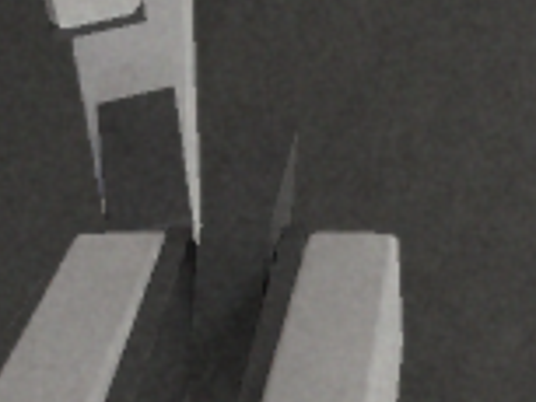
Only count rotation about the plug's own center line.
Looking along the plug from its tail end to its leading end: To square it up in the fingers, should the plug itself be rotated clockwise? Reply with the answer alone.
No
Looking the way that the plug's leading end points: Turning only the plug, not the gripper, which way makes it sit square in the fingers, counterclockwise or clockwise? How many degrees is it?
Counterclockwise, 7 degrees
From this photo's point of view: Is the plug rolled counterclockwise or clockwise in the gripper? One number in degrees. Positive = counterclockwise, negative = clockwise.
-7
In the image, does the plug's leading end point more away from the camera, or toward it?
Away
